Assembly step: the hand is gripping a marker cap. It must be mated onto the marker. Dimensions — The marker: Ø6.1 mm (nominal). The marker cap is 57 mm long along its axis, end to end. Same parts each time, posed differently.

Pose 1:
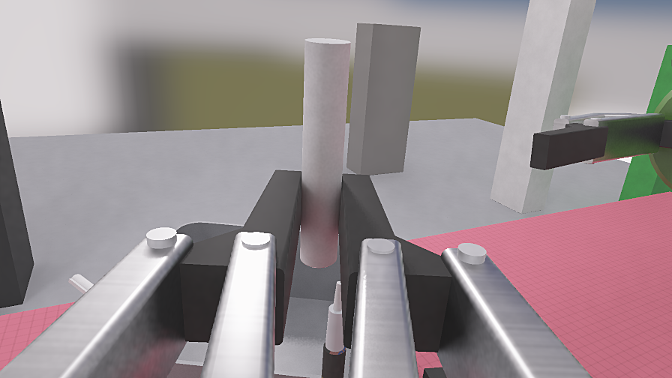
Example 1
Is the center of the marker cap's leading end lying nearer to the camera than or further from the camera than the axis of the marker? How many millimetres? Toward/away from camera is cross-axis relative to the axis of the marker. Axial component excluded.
6 mm nearer
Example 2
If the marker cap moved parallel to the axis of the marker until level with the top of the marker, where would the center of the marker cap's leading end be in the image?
(316, 293)
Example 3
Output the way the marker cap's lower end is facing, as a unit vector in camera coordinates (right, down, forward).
[-0.05, 0.91, 0.42]

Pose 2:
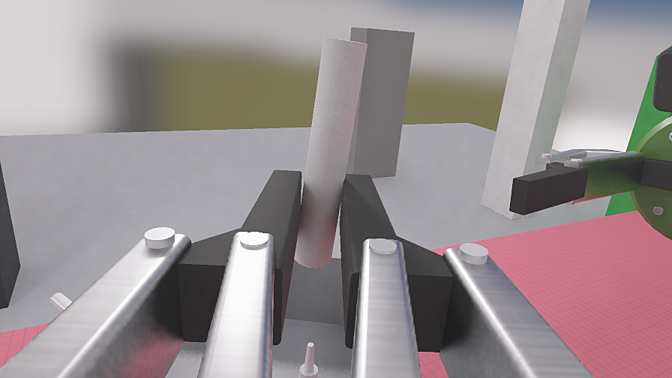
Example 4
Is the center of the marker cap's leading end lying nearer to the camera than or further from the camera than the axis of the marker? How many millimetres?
0 mm
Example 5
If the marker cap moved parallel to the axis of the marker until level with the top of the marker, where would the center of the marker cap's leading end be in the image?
(306, 344)
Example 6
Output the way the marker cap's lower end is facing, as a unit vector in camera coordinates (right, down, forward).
[-0.15, 0.93, 0.33]

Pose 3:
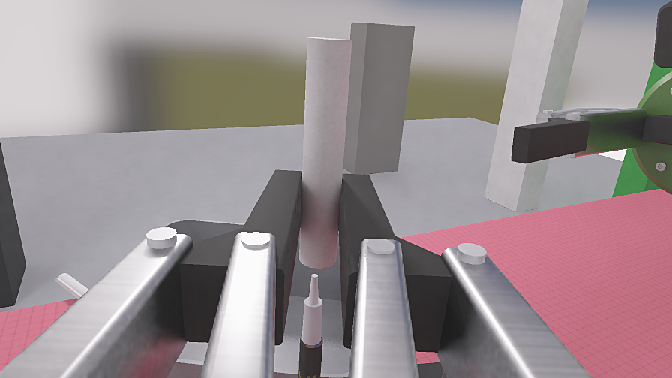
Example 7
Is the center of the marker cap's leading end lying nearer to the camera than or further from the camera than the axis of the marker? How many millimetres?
8 mm nearer
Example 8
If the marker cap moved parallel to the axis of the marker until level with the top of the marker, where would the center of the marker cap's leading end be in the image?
(316, 290)
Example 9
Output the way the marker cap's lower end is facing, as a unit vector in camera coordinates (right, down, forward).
[-0.06, 0.93, 0.35]
